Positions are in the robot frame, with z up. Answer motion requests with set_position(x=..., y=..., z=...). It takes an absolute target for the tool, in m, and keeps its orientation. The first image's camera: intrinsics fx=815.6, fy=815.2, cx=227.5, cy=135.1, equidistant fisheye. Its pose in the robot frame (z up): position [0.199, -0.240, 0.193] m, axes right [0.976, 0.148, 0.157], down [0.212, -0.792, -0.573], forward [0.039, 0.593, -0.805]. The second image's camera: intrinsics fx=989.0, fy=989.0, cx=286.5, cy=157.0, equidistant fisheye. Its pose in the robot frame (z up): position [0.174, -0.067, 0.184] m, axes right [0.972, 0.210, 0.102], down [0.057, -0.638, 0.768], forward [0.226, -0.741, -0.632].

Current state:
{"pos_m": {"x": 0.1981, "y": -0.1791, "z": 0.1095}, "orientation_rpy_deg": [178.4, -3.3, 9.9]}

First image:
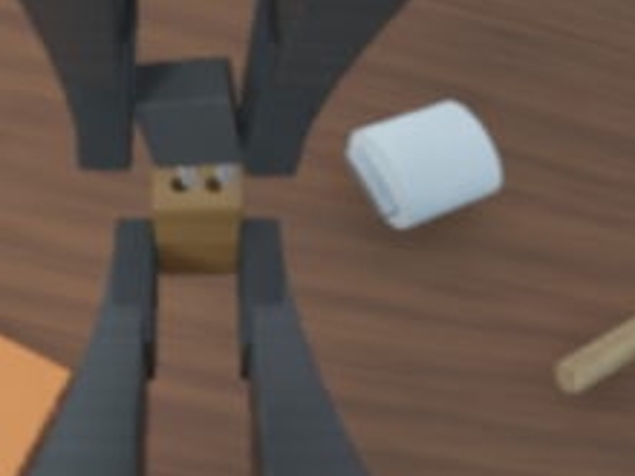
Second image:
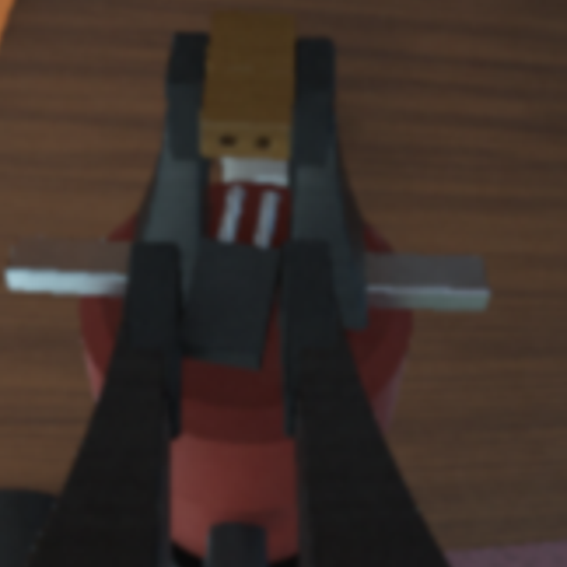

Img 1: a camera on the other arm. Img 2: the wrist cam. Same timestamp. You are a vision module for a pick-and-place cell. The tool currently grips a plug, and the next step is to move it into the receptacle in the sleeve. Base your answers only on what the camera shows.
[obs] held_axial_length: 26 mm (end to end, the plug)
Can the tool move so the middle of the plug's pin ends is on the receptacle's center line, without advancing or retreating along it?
set_position(x=0.1961, y=-0.1762, z=0.1094)
